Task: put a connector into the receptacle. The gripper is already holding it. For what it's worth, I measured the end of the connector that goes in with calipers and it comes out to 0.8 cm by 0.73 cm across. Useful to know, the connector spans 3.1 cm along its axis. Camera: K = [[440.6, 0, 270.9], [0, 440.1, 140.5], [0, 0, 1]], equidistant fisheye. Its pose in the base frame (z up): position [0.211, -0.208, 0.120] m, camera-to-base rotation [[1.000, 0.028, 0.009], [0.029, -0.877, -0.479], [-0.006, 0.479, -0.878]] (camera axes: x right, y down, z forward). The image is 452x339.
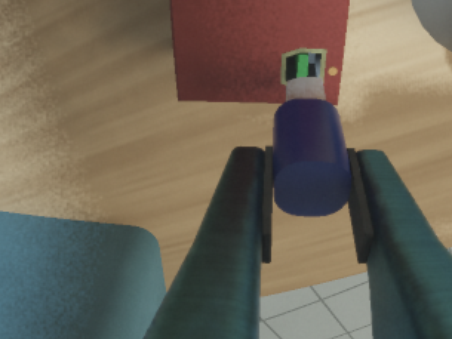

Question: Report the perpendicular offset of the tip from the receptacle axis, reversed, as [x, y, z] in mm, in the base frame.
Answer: [0.1, 2.6, 0.3]
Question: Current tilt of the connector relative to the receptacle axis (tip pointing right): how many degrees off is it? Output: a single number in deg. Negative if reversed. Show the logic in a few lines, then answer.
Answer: Tip at (303, 92)
30 mm back along its center line: (312, 187)
If it were straight, that would be at (312, 188)
The difference has a component of 0.4 px left
At about 6.35 px/mm, that's 0.4 / 6.35 = 0.1 mm
Its tail end leans asin(0.1 / 30) = 0° that way
Answer: 0
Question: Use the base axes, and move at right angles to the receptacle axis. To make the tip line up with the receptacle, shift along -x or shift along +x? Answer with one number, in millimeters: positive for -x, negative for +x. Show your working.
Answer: Move right ≈ 0.5 mm, along [0.99, 0.16, 0.02]
Move farther from the camera ≈ -2.6 mm, along [0.16, -0.98, -0.13]
x: 0.5 × 0.99 + -2.6 × 0.16 = 0.1 mm
Answer: -0.1
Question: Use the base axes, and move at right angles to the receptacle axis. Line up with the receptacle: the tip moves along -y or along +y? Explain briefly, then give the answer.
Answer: Move right ≈ 0.5 mm, along [0.99, 0.16, 0.02]
Move farther from the camera ≈ -2.6 mm, along [0.16, -0.98, -0.13]
y: 0.5 × 0.16 + -2.6 × -0.98 = 2.6 mm
Answer: +y
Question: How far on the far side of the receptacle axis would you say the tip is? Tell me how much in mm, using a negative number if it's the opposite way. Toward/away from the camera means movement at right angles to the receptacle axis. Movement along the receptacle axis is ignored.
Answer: 2.6
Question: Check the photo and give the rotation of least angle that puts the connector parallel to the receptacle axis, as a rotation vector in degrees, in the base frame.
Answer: [0, 0, 0]
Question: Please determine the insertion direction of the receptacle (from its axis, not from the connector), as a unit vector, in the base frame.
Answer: [0.00, 0.13, -0.99]
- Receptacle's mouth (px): (302, 69)
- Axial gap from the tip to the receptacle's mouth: 5.8 mm
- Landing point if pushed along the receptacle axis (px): (301, 80)
